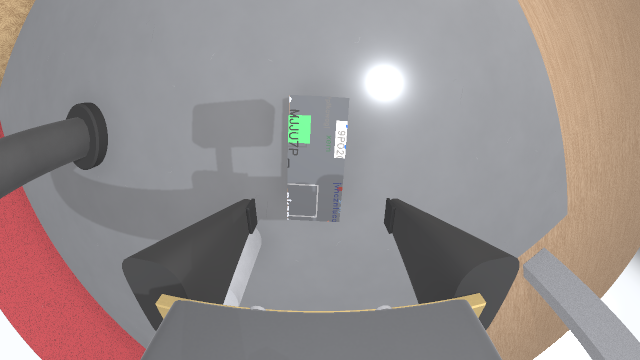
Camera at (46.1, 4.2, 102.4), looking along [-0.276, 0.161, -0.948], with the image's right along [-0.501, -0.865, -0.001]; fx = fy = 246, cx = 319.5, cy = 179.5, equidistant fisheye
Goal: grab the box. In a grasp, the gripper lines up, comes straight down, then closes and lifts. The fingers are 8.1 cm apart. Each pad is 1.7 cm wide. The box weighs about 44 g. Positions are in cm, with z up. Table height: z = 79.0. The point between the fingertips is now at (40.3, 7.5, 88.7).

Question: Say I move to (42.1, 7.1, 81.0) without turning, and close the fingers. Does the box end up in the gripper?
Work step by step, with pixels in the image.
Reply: Open fingertips: (270, 155) and (360, 155)
Their height above the table: 2.0 cm
Way in: clear.
The fingers overlap it by 1.3 cm from their tips.
Width at the pads: 4.8 cm
Once gripped, the pads press on it head-on.
Weight: about 44 g
Center of mass: (316, 158), 0.3 cm horizontally from the middle of where it's gripped
The pads can hold that.
Answer: Yes
